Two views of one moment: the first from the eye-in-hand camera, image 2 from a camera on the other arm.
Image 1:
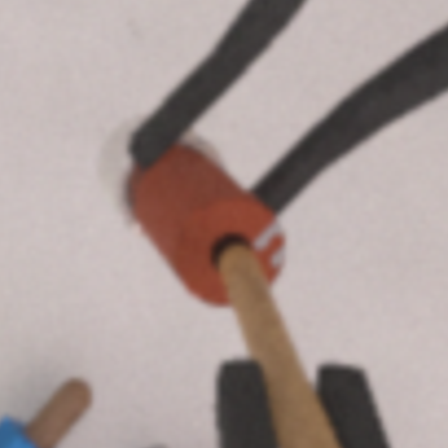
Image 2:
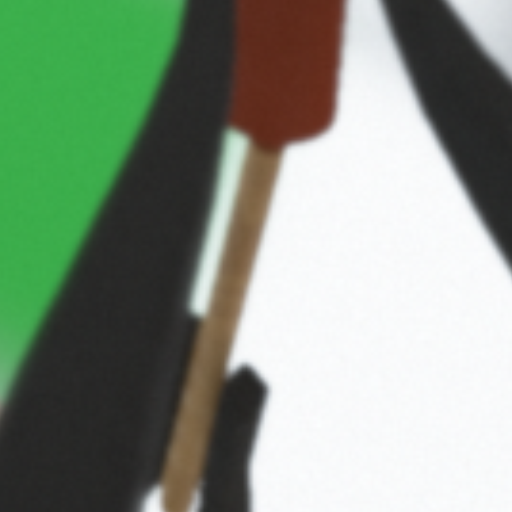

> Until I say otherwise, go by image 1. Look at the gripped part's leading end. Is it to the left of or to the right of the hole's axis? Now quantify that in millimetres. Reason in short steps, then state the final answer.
Tip at [238, 265], hole at [231, 253]
Gap along the axis ≈ 4.4 mm
Pushed straight in, it lands at [228, 253]
Its miss has a component of 3.3 px left
Scale that way ≈ 7.73 px/mm
Offset = 3.3 / 7.73 = 0.4 mm
Final answer: left, 0.4 mm
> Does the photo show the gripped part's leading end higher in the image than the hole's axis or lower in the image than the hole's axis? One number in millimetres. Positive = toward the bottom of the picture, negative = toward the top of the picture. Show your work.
Tip at [238, 265], hole at [231, 253]
Gap along the axis ≈ 4.4 mm
Pushed straight in, it lands at [228, 253]
Its miss has a component of 0.3 px toward the top of the picture
Scale that way ≈ 7.67 px/mm
Offset = 0.3 / 7.67 = 0.0 mm
Final answer: 0.0
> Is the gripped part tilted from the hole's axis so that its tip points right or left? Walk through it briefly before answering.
Tip at [238, 265]
30 mm back along its center line: [276, 363]
If it were straight, that would be at [327, 362]
The difference has a component of 50.0 px left
At about 9.69 px/mm, that's 50.0 / 9.69 = 5.2 mm
Its tail end leans asin(5.2 / 30) = 10° that way, so its tip points right
Final answer: right
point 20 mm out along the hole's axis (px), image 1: [284, 310]
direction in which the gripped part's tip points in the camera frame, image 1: [-0.01, -0.17, 0.99]
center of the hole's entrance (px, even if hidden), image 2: [274, 106]
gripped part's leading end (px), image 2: [268, 138]
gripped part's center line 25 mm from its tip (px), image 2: [227, 298]
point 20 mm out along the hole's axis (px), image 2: [263, 256]
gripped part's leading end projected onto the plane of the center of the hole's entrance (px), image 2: [270, 105]
